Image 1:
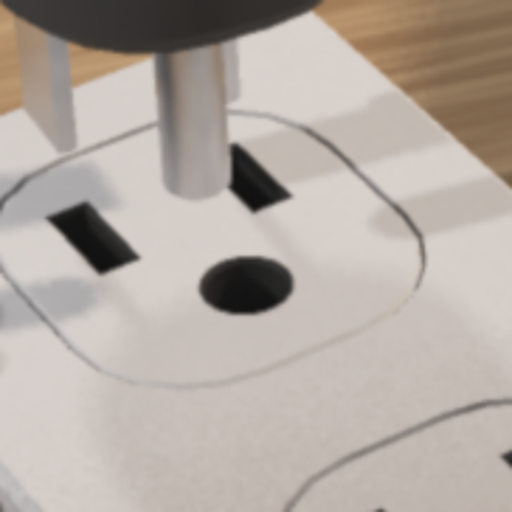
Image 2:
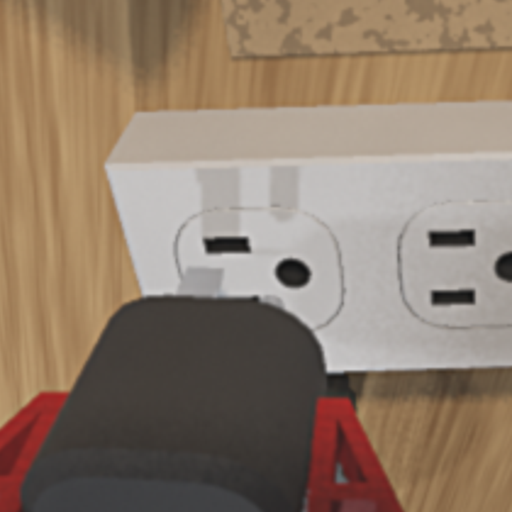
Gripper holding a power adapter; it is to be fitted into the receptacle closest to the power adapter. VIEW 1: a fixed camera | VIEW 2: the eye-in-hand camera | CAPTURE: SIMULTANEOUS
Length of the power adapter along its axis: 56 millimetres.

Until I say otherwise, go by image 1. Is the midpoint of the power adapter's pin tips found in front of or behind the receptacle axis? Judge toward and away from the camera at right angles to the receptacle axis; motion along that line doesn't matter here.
behind
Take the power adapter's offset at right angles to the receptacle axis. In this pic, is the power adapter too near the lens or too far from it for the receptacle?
Too far
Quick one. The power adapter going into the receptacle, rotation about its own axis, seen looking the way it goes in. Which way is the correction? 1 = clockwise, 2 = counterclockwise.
2
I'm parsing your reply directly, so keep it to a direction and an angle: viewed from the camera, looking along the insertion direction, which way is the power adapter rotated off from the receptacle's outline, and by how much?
clockwise 5°
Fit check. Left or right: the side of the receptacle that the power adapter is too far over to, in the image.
Left
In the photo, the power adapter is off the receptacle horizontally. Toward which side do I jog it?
The right side
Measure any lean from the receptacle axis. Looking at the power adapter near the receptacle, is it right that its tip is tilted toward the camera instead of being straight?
Yes
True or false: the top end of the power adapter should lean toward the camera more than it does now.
True
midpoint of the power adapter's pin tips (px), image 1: (162, 143)
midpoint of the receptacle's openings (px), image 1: (204, 243)
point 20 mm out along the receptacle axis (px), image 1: (185, 2)
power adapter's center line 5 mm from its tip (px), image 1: (157, 82)
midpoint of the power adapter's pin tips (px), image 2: (239, 302)
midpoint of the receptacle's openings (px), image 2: (261, 274)
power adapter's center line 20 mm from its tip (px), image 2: (215, 370)
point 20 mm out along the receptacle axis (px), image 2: (244, 340)
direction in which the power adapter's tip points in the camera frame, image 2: [0.01, -0.63, 0.78]
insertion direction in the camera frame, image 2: [-0.01, -0.65, 0.76]
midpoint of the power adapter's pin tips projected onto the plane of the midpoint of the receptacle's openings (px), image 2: (245, 280)
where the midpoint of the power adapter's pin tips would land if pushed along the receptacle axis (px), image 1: (169, 226)
